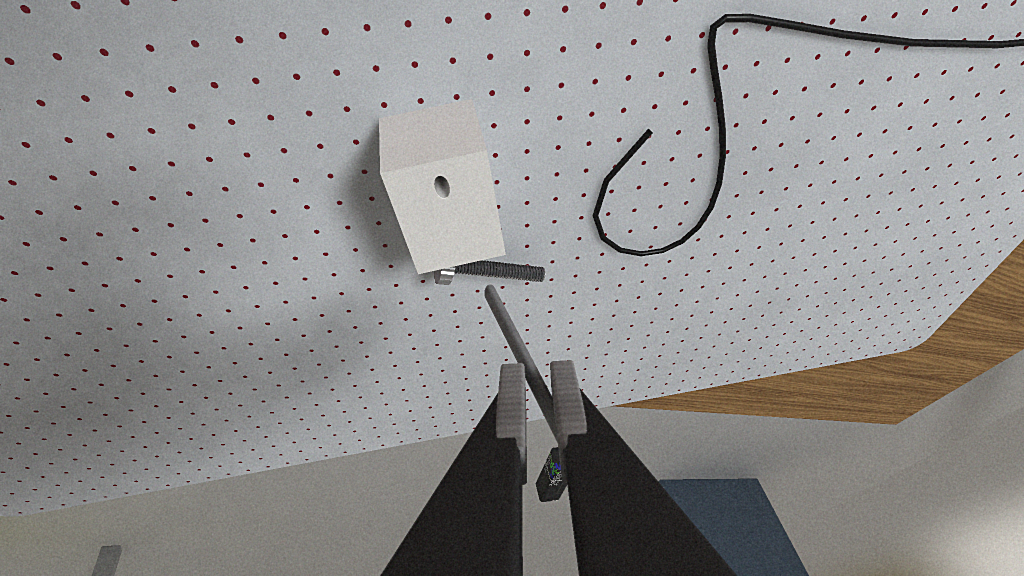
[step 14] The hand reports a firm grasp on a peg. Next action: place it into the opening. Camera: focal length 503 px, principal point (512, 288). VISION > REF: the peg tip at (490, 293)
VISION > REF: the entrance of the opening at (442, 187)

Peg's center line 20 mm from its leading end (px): (514, 340)
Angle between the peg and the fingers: 36.7°
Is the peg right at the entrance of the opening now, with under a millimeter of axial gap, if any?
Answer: No
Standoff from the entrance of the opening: 0.0405 m
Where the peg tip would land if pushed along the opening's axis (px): (472, 212)
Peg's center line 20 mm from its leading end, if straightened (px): (501, 344)
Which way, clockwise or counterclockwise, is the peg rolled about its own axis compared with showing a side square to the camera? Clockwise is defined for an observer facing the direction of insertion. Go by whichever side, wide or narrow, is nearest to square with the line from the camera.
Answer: Clockwise
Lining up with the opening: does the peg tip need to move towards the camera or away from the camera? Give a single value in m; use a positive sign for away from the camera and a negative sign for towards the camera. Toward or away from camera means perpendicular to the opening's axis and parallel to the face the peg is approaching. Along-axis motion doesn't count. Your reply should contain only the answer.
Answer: -0.0132
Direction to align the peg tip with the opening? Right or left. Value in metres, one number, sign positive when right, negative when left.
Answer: -0.0088
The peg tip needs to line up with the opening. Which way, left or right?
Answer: Left
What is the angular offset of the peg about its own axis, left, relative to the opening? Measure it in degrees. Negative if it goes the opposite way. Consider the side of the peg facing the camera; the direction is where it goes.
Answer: -2.7
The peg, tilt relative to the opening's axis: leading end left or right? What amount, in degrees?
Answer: 11.1° left
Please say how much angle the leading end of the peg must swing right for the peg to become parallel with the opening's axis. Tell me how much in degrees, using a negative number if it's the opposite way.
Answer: +11.1
